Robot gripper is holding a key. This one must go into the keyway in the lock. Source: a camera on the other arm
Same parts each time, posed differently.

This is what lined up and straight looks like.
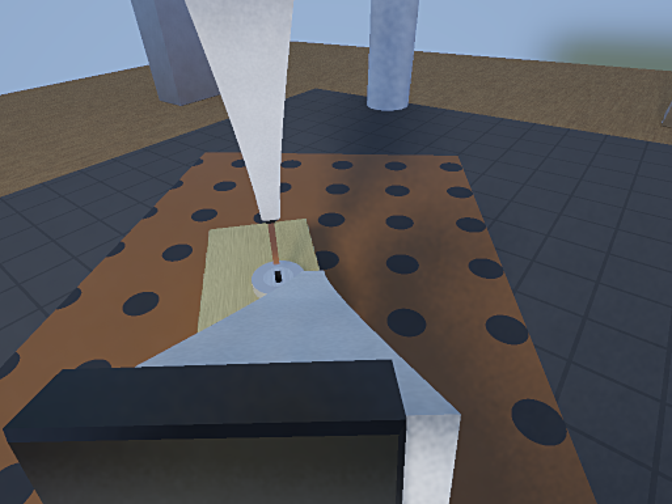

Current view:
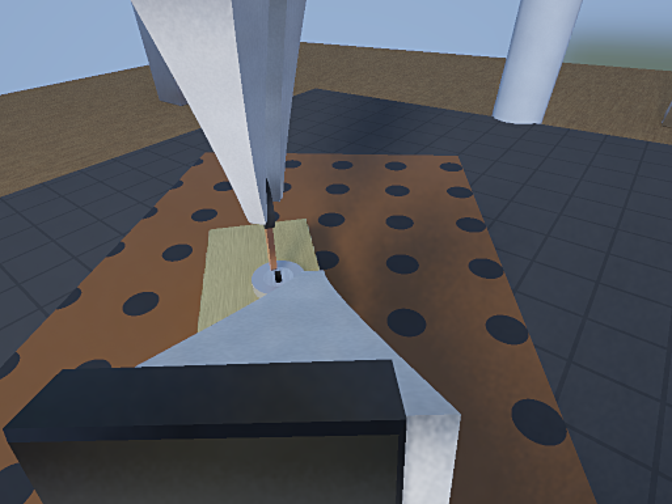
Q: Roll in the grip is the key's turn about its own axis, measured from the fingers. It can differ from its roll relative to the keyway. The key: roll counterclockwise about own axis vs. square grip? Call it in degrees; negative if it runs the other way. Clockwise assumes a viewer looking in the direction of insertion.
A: +29.9

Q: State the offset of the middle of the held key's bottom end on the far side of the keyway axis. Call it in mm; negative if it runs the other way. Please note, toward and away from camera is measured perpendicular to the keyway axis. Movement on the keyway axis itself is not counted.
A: +0.9

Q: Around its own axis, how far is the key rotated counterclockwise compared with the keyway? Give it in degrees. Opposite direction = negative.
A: +7.5

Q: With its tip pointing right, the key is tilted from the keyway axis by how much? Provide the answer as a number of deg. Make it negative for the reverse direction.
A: -1.1

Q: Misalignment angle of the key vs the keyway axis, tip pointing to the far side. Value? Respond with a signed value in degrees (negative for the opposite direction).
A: -3.0

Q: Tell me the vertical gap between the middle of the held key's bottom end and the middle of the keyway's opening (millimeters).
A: 4.4
